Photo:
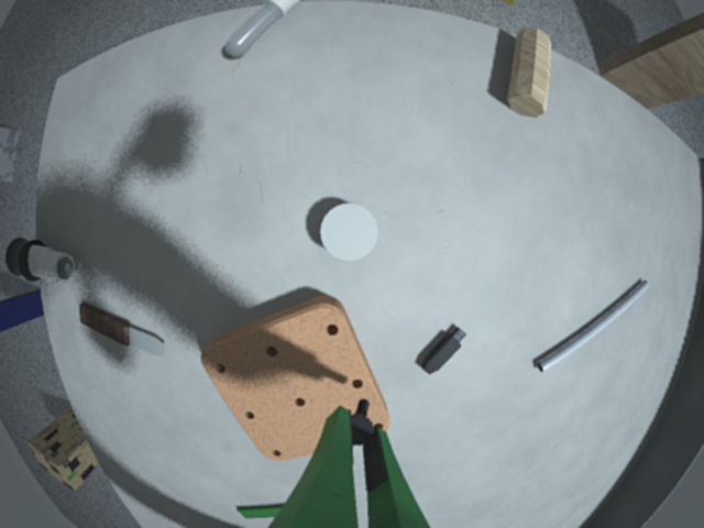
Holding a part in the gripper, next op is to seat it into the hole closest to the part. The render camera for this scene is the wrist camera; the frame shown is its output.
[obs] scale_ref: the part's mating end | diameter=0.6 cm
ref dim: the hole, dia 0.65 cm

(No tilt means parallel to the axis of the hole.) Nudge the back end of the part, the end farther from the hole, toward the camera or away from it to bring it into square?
Away from it

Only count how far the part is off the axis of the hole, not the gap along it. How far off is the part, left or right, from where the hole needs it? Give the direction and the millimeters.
2.4 mm right

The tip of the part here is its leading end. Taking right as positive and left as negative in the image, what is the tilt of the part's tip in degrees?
9°

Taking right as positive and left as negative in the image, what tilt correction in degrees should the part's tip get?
-9°

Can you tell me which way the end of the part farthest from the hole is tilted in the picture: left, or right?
Left

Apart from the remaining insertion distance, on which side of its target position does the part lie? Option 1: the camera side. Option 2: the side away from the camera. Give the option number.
2

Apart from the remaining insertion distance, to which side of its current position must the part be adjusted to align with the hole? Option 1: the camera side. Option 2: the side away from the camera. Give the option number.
1
